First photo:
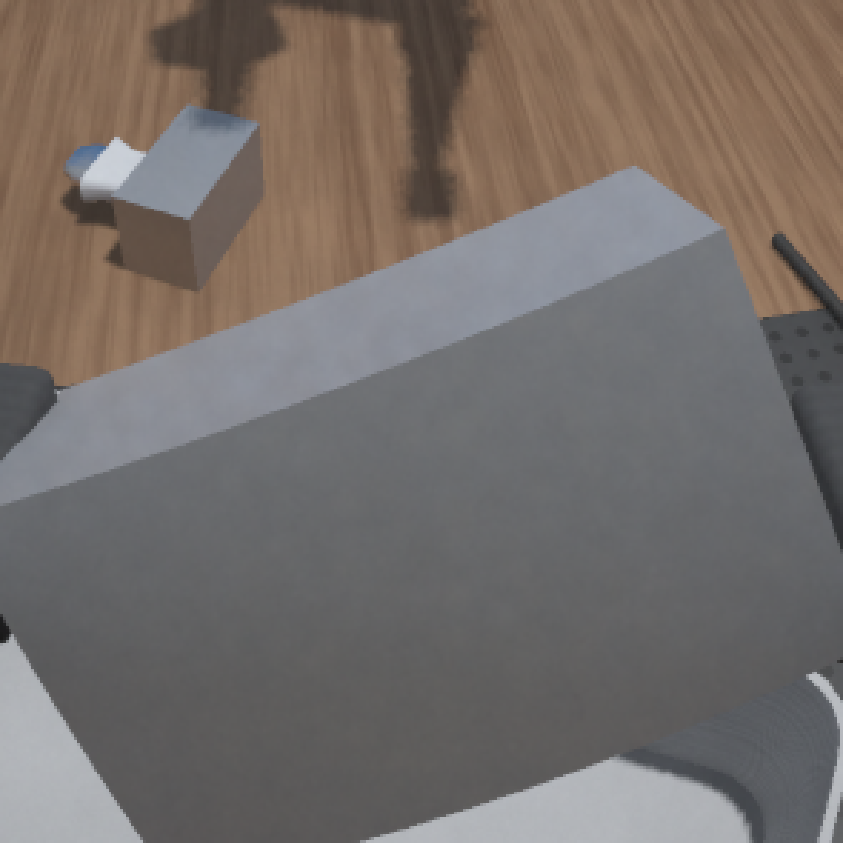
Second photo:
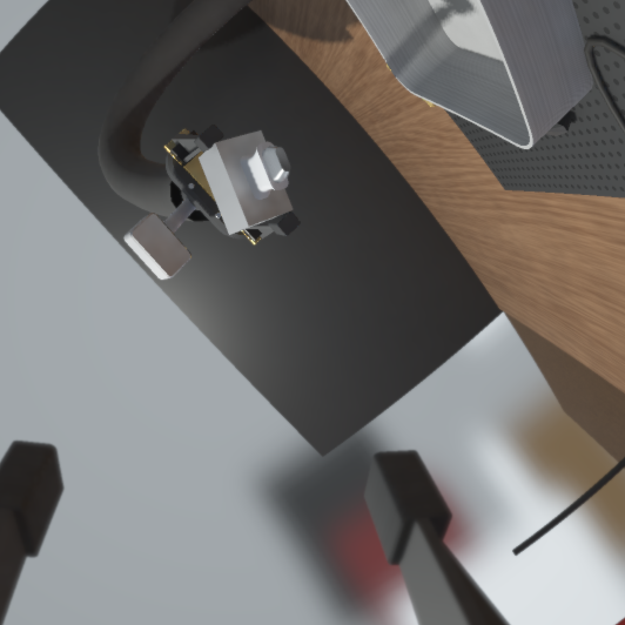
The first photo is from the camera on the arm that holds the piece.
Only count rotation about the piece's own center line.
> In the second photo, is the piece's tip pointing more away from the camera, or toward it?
toward

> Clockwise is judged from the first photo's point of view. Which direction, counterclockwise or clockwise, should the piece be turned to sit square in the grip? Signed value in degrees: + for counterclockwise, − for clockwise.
-24

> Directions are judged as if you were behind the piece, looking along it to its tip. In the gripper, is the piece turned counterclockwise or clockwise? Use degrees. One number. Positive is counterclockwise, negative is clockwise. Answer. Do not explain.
24
